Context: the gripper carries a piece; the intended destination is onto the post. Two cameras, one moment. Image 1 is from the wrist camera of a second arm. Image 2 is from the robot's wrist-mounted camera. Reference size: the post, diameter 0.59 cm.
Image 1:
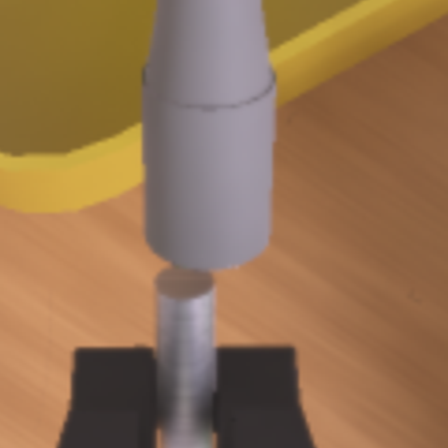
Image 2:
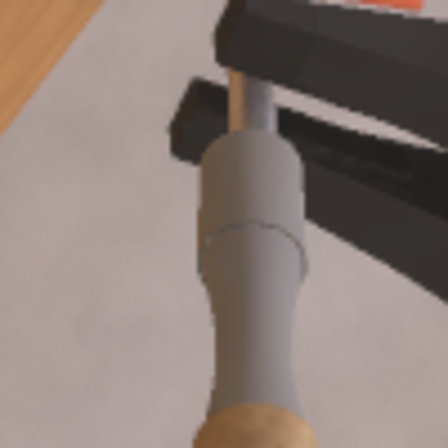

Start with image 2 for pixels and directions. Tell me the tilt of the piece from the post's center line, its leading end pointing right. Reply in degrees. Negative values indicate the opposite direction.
0
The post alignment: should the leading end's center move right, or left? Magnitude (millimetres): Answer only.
Right, 0.3 mm
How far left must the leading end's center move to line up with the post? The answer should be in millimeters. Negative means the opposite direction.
-0.3
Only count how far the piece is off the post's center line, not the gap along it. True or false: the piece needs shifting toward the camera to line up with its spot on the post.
False
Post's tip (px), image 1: [184, 281]
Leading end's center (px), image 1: [207, 236]
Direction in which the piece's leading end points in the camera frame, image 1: [-0.01, 0.79, 0.62]
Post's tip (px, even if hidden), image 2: [253, 166]
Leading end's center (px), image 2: [250, 171]
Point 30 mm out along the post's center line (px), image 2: [257, 334]
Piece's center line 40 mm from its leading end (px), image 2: [254, 406]
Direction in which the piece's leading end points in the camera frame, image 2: [-0.03, -0.76, 0.65]
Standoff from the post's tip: 4.5 mm
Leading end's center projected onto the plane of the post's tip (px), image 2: [250, 148]
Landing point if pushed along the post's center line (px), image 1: [207, 273]
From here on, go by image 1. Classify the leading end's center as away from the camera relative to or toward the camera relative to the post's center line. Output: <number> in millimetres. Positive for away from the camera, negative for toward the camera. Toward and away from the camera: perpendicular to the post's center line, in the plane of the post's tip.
1.4
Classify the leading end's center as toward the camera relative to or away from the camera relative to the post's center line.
Away
